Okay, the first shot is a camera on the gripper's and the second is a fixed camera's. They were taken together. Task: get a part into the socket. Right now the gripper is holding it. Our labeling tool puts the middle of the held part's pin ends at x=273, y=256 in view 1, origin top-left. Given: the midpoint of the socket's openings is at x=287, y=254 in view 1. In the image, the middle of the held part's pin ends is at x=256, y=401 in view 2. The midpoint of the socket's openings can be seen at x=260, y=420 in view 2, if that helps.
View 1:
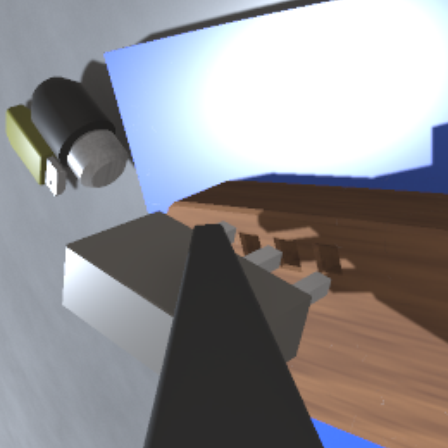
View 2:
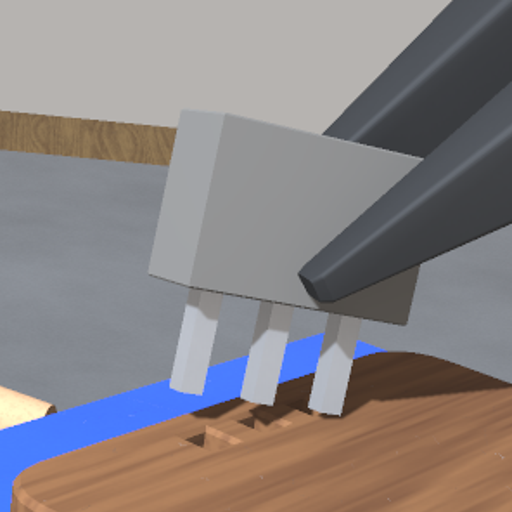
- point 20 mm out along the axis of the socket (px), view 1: x=209, y=292
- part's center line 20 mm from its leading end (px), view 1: x=208, y=288
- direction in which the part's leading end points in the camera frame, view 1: [0.71, -0.28, 0.64]
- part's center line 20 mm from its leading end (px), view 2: x=285, y=267
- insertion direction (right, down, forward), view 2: [-0.11, 0.92, 0.37]
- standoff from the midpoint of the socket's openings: 3.0 mm
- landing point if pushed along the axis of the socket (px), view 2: x=253, y=420
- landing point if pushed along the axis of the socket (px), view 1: x=284, y=251
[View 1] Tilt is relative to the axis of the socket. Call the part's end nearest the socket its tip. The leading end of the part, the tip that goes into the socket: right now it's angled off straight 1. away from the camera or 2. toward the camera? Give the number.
1
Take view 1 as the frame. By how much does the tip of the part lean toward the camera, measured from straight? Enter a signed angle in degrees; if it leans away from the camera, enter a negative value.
-15°
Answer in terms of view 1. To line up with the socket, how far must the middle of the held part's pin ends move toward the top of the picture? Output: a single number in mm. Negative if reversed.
-0.9
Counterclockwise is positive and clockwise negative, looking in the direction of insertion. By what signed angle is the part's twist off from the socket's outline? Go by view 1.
-25°
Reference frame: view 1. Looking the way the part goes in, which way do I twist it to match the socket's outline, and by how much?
Counterclockwise, 25°
